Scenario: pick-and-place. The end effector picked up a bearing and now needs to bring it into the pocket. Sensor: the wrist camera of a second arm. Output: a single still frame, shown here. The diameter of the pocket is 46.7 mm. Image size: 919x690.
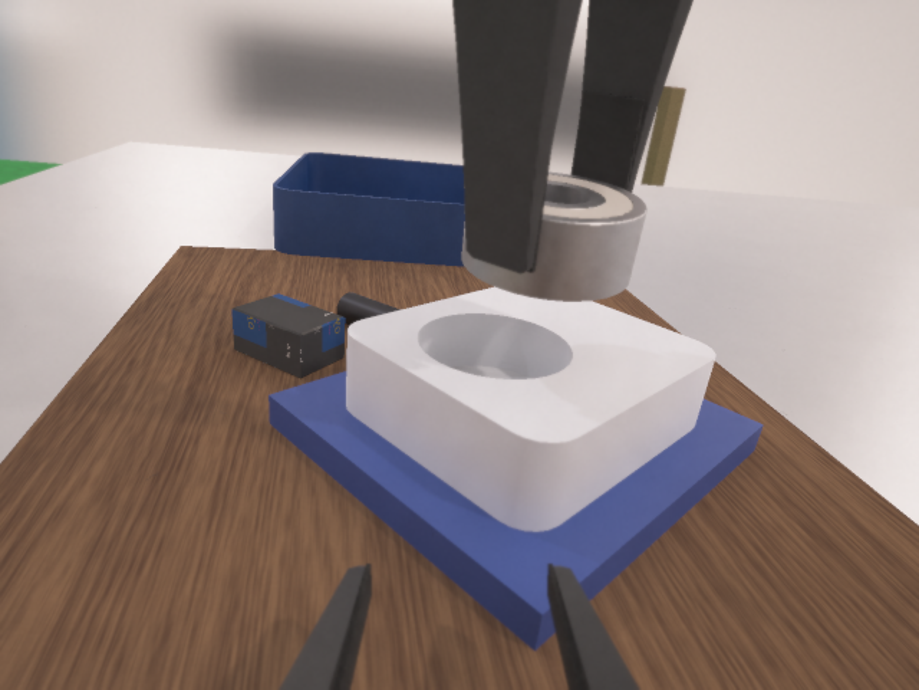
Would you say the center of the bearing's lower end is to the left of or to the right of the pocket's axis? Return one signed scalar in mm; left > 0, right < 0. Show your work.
Leading end at (544, 264), pocket at (495, 342)
Gap along the axis ≈ 27.4 mm
Pushed straight in, it lands at (530, 355)
Its miss has a component of 36.5 px right
Scale that way ≈ 3.39 px/mm
Offset = 36.5 / 3.39 = 10.8 mm
Final answer: -10.8

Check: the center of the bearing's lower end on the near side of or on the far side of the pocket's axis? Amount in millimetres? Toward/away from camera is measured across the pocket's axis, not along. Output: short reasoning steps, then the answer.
Leading end at (544, 264), pocket at (495, 342)
Gap along the axis ≈ 27.4 mm
Pushed straight in, it lands at (530, 355)
Its miss has a component of 6.9 px to the near side
Scale that way ≈ 1.38 px/mm
Offset = 6.9 / 1.38 = 5.0 mm
Final answer: 5.0 mm to the near side

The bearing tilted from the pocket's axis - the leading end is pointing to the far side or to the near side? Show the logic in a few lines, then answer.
If it were straight, the bearing would be seen about 74° from end-on
It's seen about 69° from end-on
Its back end leans 74 - 69 = 5° to the near side, so its leading end points to the far side
Final answer: far side

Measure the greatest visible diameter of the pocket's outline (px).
156

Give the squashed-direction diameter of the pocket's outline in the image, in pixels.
63

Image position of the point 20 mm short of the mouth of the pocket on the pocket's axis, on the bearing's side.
(503, 279)

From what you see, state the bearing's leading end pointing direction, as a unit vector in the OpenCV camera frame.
[-0.09, 0.86, 0.50]

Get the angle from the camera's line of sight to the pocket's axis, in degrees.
66

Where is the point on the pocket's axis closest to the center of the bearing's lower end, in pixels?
(507, 254)

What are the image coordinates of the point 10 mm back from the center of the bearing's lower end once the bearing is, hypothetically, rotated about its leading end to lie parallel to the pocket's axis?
(550, 228)
